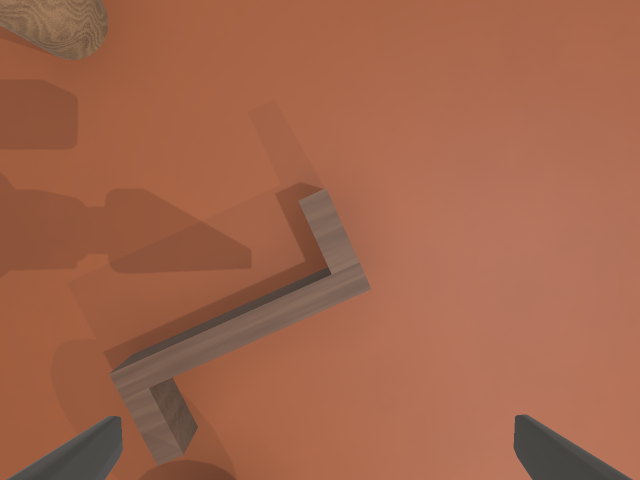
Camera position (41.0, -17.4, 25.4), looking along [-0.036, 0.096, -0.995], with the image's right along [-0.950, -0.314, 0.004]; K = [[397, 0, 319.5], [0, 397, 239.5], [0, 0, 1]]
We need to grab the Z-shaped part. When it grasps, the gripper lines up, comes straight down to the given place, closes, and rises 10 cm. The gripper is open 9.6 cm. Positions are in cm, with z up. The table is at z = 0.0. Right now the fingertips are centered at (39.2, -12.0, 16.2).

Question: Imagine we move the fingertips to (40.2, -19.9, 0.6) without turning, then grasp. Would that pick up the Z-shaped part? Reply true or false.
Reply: false
